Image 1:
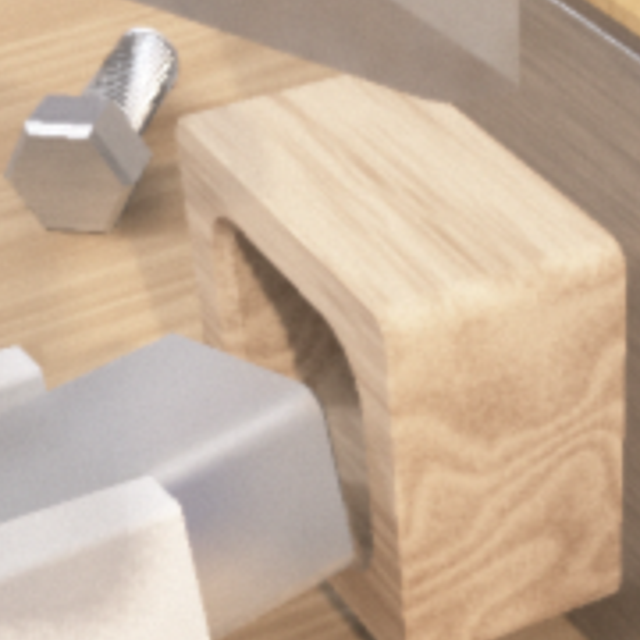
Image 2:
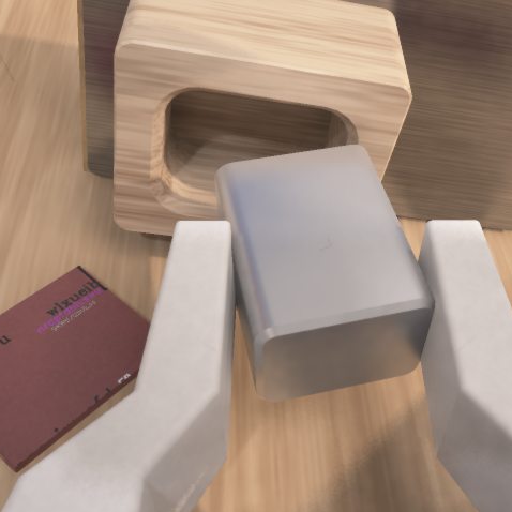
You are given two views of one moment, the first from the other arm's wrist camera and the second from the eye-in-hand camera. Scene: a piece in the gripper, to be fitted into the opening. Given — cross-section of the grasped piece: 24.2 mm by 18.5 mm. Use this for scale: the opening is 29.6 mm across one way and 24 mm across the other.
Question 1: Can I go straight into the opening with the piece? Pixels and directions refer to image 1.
Not yet. Swing the piece's back end 8° toward the top of the picture and 11° further from the camera, pivoting on its leading end. Twist it 10° clockwise, as seen from its back end. Shift the piece 3.8 mm toward the top of the picture and 5.3 mm further from the camera. Then push it straight in.

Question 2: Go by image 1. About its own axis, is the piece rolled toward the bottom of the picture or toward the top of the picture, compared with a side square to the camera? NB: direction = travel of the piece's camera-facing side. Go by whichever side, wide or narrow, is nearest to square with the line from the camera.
Down
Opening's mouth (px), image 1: (289, 394)
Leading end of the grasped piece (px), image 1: (265, 445)
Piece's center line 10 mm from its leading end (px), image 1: (176, 491)
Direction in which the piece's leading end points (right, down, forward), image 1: [0.73, -0.47, 0.50]
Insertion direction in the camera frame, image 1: [0.86, -0.34, 0.37]
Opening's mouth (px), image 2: (251, 165)
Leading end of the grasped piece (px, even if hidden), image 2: (290, 192)
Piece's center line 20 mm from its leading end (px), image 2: (322, 289)
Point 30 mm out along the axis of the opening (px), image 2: (244, 307)
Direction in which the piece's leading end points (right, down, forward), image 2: [-0.24, -0.75, 0.62]
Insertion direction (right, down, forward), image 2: [-0.02, -0.73, 0.68]
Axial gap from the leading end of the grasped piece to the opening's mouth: 5.5 mm
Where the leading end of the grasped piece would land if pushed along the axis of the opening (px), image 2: (290, 170)
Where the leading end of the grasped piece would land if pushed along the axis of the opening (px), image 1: (320, 427)
